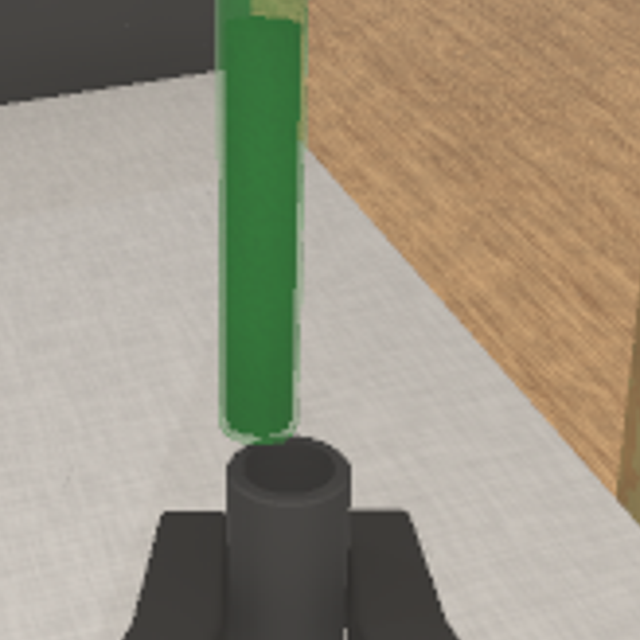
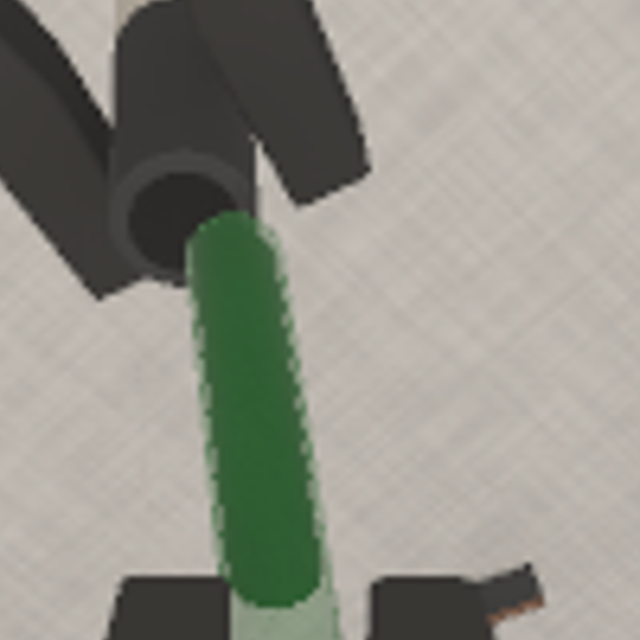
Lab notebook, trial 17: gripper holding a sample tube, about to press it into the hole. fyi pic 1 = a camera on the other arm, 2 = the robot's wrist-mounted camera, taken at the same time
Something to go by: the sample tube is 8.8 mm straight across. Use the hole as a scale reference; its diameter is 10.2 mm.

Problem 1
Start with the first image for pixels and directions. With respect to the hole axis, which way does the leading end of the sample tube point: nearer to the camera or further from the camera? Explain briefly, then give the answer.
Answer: Leading end at (258,429)
30 mm back along its center line: (261,159)
If it were straight, that would be at (259,172)
The difference has a component of 15.1 px further from the camera
At about 4.02 px/mm, that's 15.1 / 4.02 = 3.8 mm
Its rear end leans asin(3.8 / 30) = 7° that way, so its leading end points nearer to the camera
Final answer: Nearer
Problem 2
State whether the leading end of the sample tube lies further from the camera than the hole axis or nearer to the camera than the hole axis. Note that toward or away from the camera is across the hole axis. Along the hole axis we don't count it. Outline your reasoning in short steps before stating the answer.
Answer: The first image: leading end at (258,429), hole at (289,467)
The second image: leading end at (233,250), hole at (184,222)
Let g be the gap along the axis, d the offset away from the first image's camera, and s the offset to the right in the first image
s ≈ -3.4 mm
In the first image it looks 4.1 mm out along the axis: 0.83 g + 0.56 d + 0.01 s = 4.1
In the second image it looks 2.5 mm out along the axis: 0.47 g + 0.8 d + 0.38 s = 2.5
Solving: g = 3.0 mm, d = 3.0 mm
Final answer: Further
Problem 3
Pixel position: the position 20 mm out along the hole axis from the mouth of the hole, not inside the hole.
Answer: (292,305)
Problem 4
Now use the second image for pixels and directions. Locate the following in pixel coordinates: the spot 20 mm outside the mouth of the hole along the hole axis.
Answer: (186,335)
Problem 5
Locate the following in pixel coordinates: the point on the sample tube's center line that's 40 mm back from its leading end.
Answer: (271,547)
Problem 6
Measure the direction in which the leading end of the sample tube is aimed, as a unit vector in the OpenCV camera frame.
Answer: [-0.10, -0.68, 0.73]
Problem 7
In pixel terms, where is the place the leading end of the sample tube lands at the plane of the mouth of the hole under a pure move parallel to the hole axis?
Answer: (232,234)
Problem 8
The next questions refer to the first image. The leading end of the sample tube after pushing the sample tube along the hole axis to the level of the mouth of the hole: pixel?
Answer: (258,451)
